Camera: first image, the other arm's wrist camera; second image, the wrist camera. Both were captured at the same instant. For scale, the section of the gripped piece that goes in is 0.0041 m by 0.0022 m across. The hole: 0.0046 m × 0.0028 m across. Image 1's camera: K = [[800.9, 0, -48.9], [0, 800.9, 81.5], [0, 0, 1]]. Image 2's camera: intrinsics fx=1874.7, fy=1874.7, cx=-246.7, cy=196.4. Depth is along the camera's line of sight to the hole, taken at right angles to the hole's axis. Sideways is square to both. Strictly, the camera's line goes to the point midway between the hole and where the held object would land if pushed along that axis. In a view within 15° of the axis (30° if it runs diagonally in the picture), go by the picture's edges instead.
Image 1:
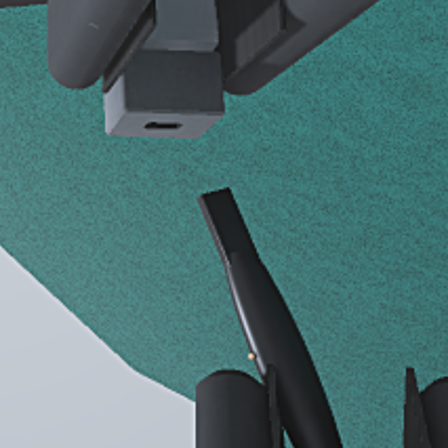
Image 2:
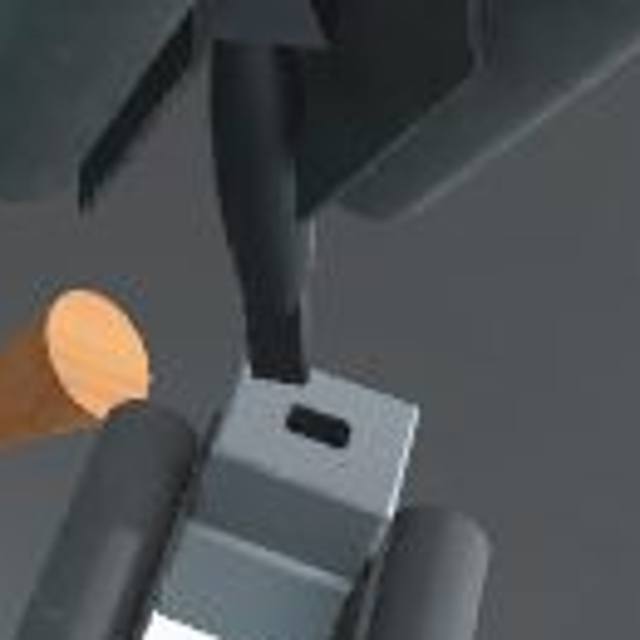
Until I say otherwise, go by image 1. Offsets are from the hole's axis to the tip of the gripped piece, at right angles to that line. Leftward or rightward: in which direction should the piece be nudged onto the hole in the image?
Leftward
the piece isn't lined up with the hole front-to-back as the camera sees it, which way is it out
forward, toward the camera
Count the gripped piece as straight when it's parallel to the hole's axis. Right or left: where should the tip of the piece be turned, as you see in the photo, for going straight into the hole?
right
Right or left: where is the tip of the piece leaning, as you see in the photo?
left
